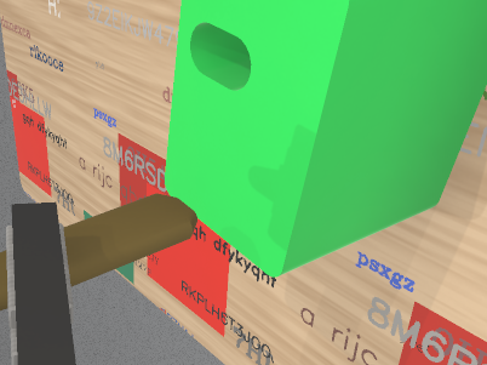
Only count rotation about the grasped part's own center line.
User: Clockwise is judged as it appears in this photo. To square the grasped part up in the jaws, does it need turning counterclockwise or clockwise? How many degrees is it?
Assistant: 2° clockwise
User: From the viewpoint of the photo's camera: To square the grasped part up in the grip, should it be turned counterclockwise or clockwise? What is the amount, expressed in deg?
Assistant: 2° clockwise
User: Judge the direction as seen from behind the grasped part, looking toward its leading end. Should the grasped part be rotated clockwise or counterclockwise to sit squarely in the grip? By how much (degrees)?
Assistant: 2° clockwise
